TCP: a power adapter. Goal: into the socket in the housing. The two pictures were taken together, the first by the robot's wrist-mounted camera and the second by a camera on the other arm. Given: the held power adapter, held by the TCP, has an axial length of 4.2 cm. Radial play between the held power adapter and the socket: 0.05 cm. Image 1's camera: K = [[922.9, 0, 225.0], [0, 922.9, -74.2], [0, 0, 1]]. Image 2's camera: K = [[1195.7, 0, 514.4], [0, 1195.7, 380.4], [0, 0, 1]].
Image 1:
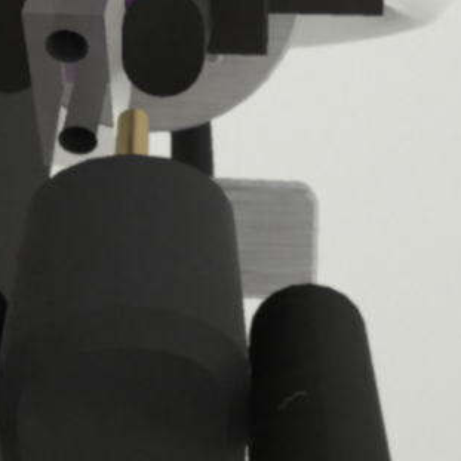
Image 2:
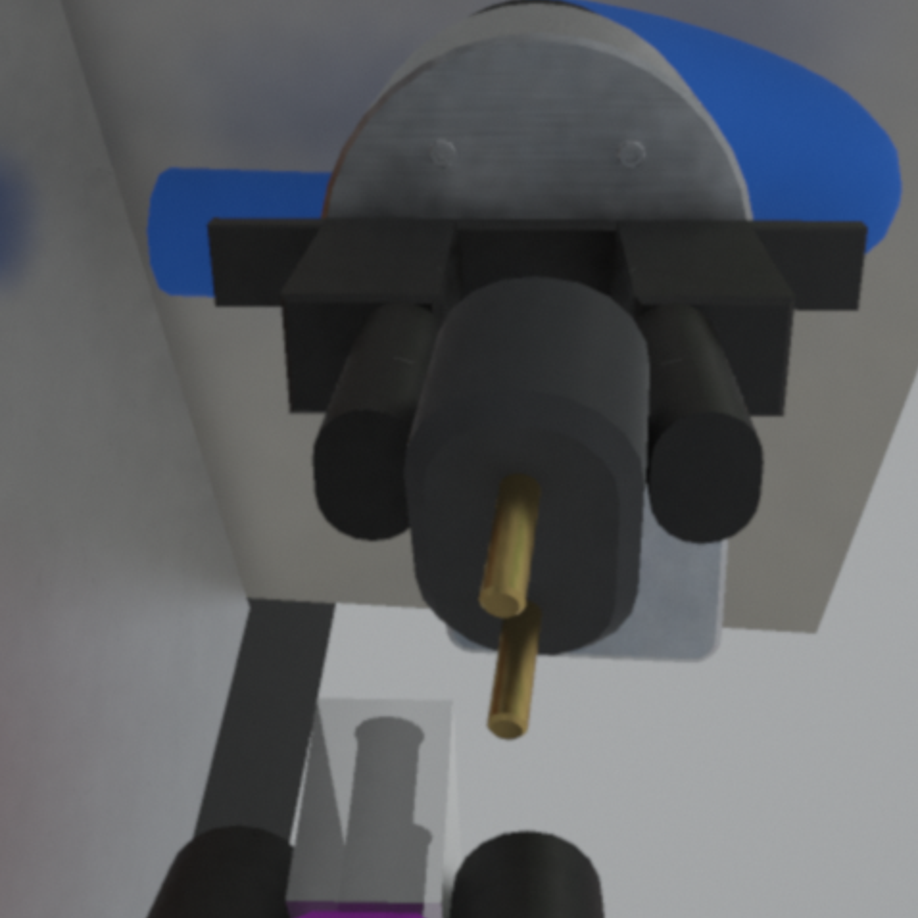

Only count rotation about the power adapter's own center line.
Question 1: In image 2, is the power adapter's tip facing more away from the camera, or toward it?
Toward
